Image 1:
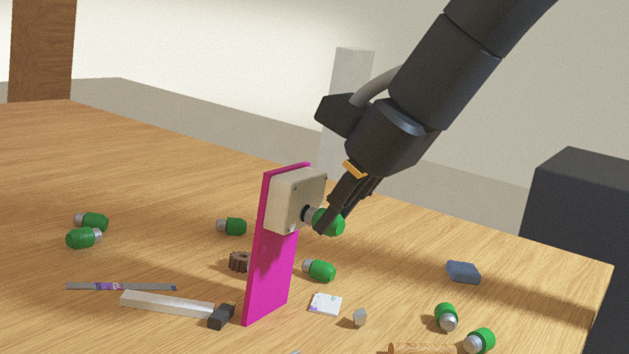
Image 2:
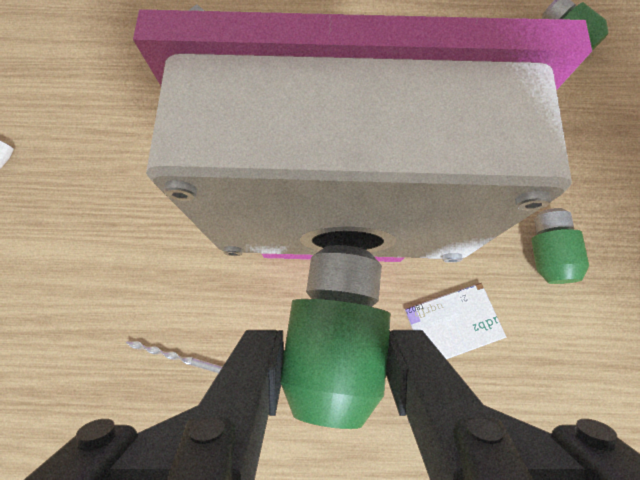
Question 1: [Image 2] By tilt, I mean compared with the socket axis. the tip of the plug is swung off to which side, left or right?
right
